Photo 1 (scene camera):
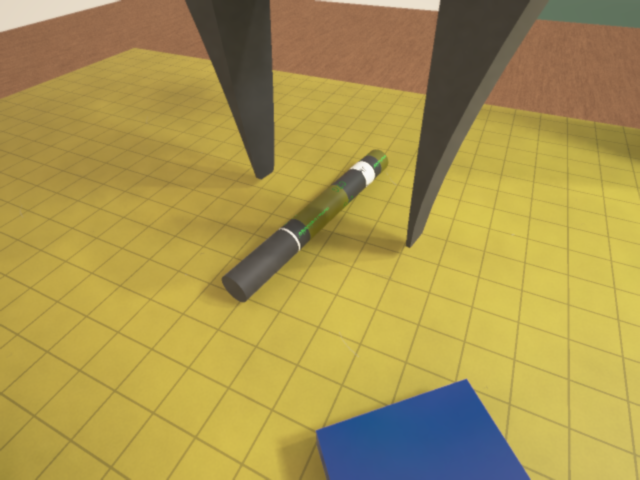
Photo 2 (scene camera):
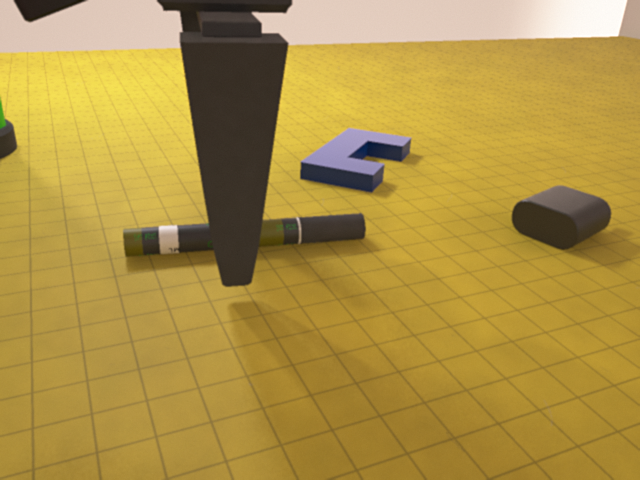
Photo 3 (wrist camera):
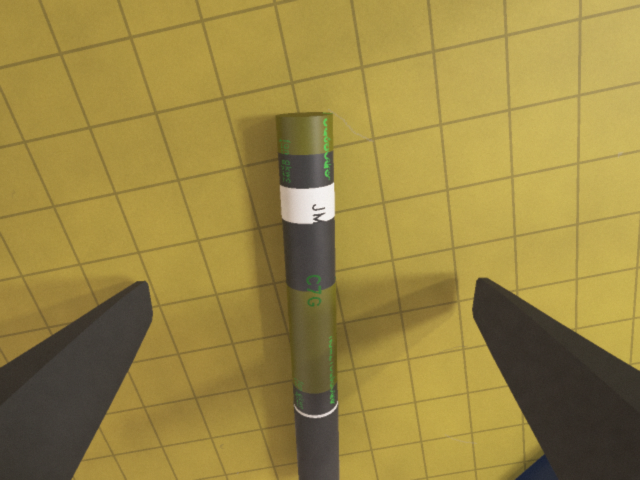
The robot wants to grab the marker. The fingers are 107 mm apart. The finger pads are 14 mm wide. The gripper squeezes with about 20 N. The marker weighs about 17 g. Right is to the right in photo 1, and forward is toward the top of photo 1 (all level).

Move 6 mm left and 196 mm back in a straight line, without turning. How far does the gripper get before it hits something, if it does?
About 76 mm
